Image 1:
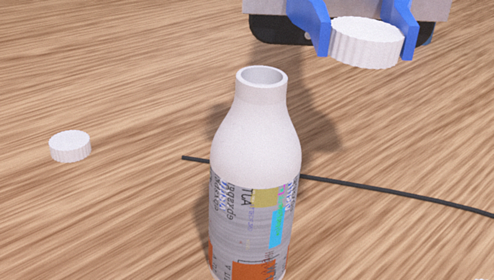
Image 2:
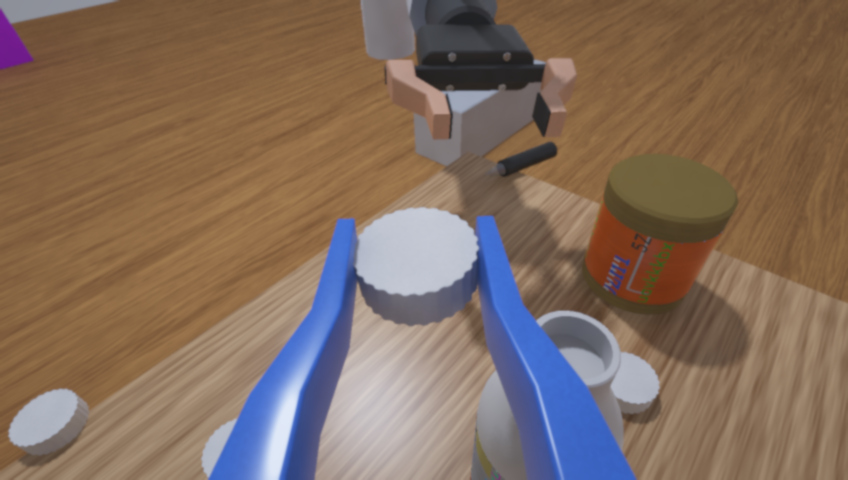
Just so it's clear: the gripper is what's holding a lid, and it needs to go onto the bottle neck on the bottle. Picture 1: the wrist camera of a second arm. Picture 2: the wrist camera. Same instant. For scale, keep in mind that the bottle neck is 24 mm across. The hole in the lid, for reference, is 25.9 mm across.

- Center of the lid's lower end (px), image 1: (360, 54)
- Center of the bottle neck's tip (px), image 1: (261, 75)
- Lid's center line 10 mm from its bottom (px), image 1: (366, 31)
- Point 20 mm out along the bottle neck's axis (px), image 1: (265, 33)
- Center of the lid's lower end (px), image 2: (418, 277)
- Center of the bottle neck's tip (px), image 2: (573, 345)
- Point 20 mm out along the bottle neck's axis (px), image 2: (591, 296)
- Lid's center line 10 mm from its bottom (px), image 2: (415, 249)
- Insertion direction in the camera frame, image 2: [0.03, 0.74, 0.67]
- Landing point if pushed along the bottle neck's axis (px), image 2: (421, 320)
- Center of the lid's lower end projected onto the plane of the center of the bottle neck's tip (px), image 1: (353, 92)

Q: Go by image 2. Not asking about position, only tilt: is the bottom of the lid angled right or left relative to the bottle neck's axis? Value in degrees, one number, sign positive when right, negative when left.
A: 3

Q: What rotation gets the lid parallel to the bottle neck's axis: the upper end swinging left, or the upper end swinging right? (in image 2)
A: Right

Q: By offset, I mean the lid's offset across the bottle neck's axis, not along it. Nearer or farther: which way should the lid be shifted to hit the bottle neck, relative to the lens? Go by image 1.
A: Farther

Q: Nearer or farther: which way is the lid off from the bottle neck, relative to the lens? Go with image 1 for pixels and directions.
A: Nearer

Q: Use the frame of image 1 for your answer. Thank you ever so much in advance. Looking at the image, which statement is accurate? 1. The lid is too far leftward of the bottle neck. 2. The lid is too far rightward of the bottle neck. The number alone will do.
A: 2
